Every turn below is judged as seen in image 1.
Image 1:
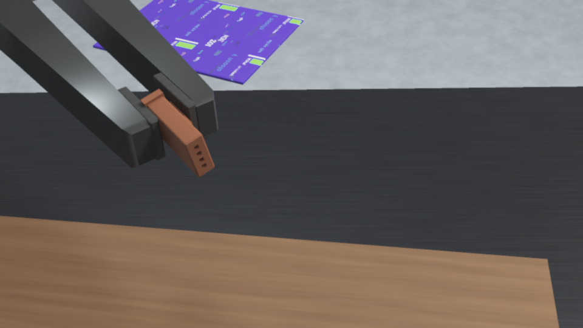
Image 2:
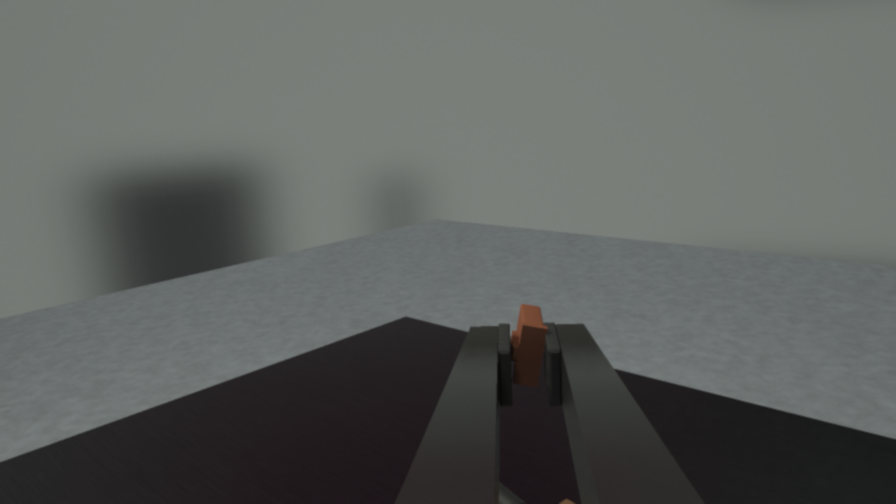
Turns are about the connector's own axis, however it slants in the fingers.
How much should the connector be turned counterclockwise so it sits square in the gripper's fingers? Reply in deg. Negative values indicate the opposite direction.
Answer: -11

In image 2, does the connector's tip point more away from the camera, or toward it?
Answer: Away

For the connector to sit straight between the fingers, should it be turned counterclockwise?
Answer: No
